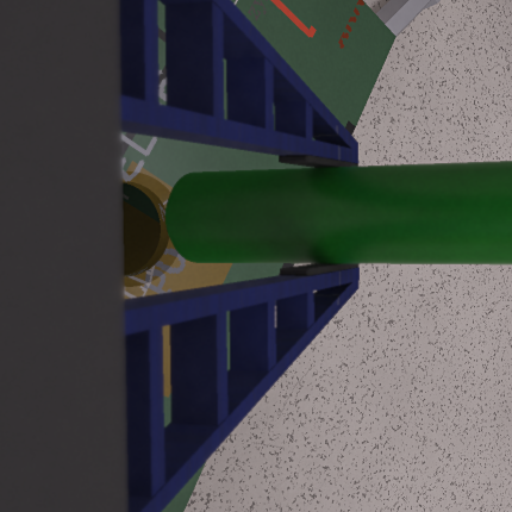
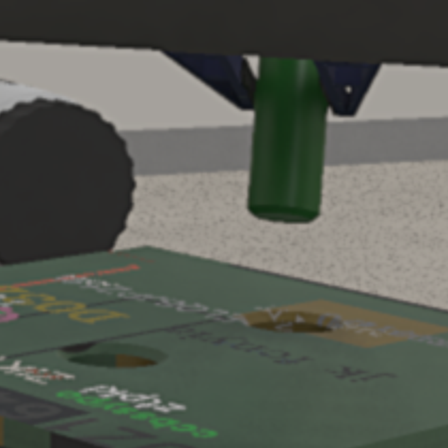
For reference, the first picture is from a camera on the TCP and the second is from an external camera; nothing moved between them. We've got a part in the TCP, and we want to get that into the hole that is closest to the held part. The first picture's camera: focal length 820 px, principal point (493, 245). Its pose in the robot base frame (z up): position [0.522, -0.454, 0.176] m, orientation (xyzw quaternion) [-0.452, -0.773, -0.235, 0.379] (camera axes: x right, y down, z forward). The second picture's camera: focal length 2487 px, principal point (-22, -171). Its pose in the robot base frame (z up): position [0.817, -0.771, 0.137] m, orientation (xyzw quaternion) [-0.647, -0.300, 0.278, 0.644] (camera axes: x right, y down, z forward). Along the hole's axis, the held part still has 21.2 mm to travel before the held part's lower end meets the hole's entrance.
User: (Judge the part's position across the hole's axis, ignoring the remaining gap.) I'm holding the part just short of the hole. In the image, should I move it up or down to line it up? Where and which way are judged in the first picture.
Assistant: down
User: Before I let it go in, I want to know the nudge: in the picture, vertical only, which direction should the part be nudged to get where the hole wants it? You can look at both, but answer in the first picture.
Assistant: Down
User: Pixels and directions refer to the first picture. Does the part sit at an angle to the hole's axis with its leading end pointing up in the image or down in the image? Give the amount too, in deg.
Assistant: Down, 1°
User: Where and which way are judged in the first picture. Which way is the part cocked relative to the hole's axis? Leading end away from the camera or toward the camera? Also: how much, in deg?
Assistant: Toward, 19°
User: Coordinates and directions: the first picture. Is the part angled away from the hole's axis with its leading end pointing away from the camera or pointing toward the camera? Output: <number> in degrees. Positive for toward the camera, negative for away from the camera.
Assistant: +19
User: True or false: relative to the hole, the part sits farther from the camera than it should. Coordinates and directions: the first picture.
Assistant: False
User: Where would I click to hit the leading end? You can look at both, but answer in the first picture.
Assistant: (190, 217)
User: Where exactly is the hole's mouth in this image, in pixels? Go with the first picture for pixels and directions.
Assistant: (131, 229)
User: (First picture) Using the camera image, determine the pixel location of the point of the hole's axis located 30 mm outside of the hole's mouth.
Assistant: (228, 231)
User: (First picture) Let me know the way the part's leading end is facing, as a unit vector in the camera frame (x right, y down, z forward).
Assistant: [-0.95, 0.00, 0.32]
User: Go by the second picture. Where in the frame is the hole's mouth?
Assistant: (291, 321)
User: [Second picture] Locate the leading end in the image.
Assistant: (282, 218)
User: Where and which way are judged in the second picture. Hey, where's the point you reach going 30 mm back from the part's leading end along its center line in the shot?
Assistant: (293, 75)
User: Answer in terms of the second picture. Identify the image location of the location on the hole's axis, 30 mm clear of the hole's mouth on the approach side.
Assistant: (295, 175)
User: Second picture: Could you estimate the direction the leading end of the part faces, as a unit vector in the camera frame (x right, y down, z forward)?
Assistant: [-0.11, 0.95, -0.29]
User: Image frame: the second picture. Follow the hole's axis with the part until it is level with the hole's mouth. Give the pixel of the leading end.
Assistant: (279, 322)
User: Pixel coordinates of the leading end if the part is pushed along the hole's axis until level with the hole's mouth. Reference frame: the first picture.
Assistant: (124, 217)
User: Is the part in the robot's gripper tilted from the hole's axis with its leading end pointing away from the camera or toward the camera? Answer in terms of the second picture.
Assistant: Toward
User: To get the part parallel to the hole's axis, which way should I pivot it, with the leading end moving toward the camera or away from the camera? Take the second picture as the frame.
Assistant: Away
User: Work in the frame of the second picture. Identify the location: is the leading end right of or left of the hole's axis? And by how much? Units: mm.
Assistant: Left, 2 mm
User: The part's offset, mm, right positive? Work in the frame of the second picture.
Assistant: -2 mm
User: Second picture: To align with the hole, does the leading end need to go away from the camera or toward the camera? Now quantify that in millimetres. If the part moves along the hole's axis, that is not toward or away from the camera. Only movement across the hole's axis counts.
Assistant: Away, 1 mm
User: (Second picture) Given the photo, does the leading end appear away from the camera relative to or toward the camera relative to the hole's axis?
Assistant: Toward
